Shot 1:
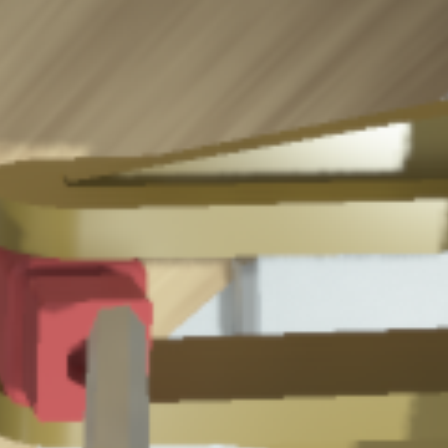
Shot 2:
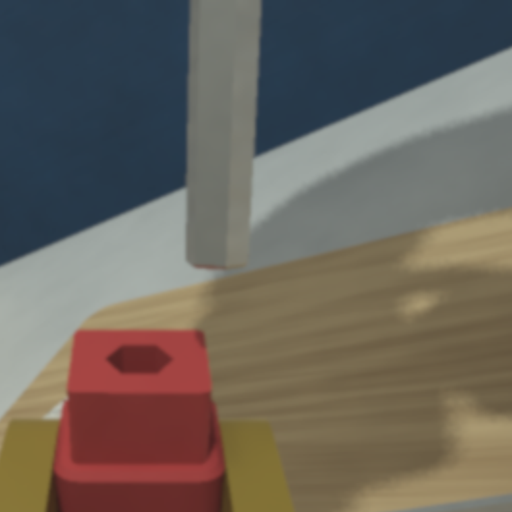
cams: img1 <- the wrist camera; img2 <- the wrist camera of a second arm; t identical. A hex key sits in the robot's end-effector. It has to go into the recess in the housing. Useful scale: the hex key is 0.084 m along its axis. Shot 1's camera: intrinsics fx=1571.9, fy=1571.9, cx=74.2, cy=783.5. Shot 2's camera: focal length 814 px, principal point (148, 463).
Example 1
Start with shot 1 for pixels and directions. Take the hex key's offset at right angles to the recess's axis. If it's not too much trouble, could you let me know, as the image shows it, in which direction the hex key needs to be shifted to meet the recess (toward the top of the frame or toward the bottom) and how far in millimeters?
Toward the bottom of the frame, 6.0 mm
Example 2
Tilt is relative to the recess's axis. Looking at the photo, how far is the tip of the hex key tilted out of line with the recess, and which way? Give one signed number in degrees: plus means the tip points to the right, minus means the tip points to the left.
14°
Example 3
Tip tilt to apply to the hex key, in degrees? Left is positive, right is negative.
+14°
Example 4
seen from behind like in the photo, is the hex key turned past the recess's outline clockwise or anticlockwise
clockwise
